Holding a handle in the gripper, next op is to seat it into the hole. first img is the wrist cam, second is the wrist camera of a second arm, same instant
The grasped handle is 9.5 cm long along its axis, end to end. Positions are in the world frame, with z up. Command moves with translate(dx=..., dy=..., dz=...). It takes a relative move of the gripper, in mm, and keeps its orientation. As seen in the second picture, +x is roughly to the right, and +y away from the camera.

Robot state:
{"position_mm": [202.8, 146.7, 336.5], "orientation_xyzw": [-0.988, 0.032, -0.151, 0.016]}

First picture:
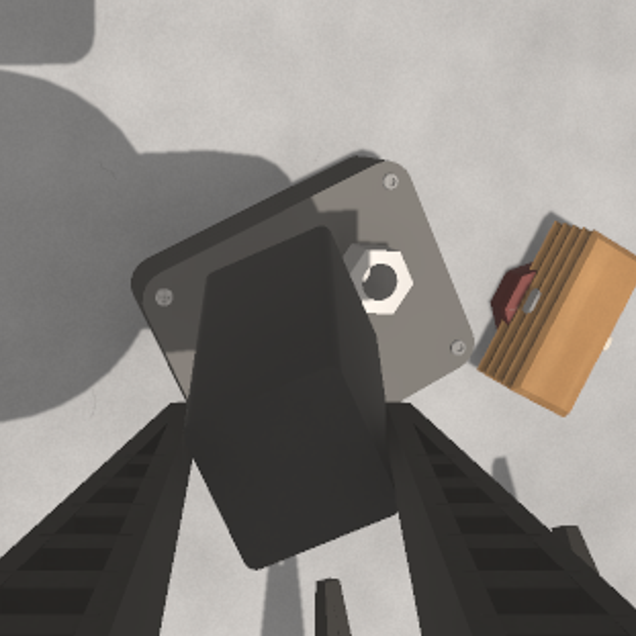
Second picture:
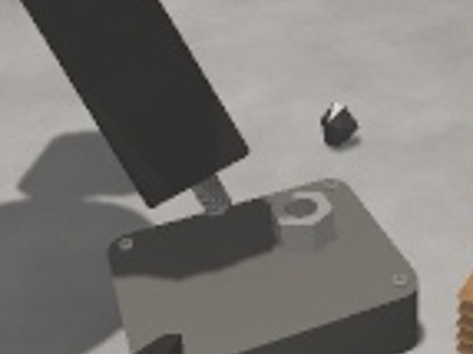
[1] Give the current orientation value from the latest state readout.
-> [-0.988, 0.032, -0.151, 0.016]

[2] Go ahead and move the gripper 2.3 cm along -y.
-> translate(dx=0.0, dy=-23.0, dz=0.0)
